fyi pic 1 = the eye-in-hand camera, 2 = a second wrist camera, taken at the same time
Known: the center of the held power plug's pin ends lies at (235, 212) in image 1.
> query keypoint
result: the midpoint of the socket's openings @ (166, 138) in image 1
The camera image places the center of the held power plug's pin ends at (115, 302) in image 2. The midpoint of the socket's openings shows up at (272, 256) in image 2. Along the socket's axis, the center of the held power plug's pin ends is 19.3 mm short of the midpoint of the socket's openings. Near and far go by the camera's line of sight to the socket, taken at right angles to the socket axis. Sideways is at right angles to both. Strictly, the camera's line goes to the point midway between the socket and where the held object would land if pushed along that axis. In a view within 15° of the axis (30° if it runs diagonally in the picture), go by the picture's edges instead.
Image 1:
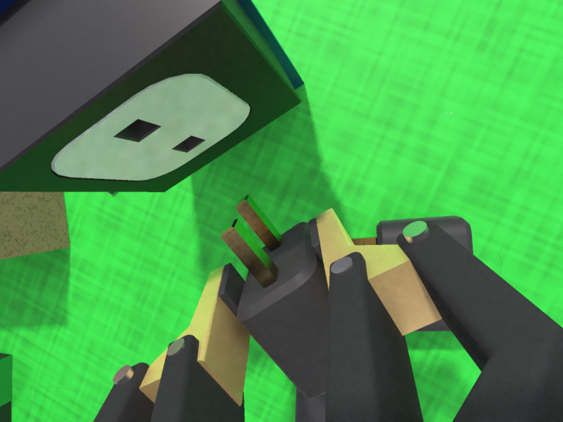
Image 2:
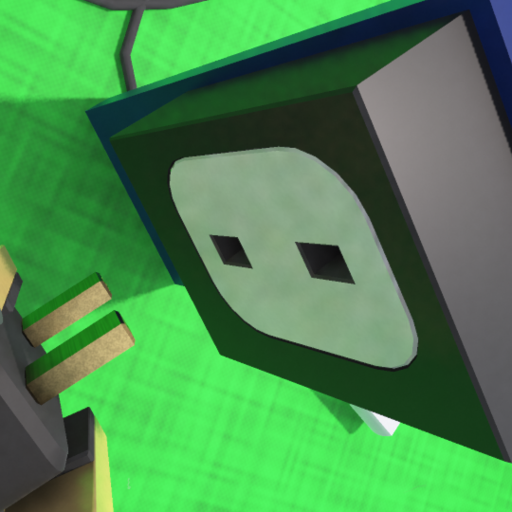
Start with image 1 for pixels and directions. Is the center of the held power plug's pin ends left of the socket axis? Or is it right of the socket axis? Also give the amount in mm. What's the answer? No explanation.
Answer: 5.8 mm right

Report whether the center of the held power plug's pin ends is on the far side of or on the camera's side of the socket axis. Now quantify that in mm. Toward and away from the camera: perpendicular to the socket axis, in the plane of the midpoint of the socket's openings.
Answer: 19.2 mm to the far side

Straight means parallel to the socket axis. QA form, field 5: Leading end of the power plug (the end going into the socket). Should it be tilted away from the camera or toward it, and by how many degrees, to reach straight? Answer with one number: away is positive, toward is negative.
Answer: 16.0°

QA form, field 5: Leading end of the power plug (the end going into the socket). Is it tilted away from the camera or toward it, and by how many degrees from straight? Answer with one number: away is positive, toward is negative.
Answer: -16.0°

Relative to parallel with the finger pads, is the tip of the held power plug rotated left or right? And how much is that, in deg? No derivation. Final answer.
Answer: 5.9° left

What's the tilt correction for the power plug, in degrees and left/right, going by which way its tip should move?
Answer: 9.9° right

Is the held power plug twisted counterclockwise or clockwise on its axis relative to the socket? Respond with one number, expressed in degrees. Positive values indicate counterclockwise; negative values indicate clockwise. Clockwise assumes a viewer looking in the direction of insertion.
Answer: 0.0
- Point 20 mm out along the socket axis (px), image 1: (210, 216)
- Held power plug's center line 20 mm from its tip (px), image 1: (280, 267)
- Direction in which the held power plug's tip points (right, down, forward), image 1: [-0.60, -0.77, -0.22]
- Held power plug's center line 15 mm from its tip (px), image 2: (40, 350)
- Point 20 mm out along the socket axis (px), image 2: (174, 331)
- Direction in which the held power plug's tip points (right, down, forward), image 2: [0.84, -0.54, 0.04]
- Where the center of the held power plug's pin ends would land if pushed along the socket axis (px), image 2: (198, 242)
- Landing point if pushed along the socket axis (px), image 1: (200, 150)
